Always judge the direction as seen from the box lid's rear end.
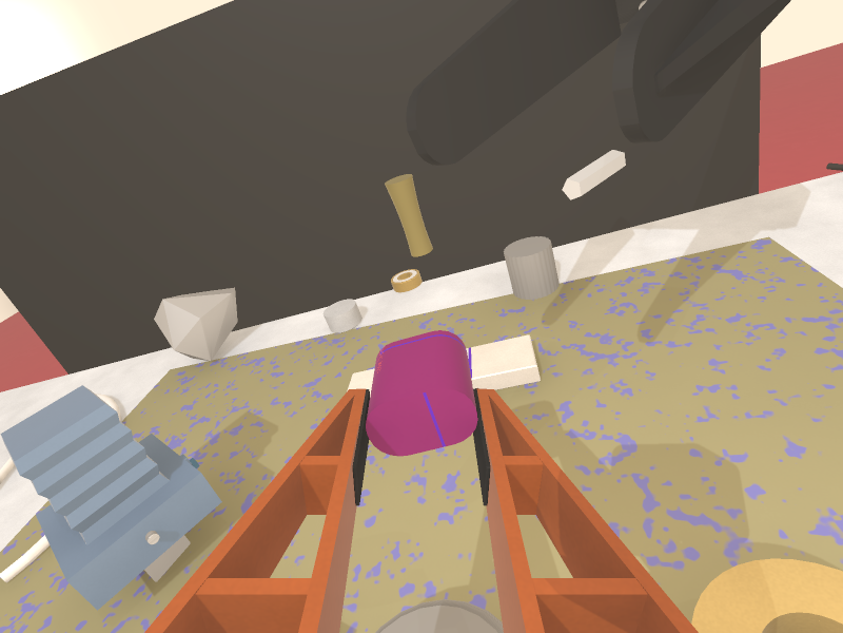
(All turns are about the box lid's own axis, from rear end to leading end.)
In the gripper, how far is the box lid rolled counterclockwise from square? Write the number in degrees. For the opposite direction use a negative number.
17
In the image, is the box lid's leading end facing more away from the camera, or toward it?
Away
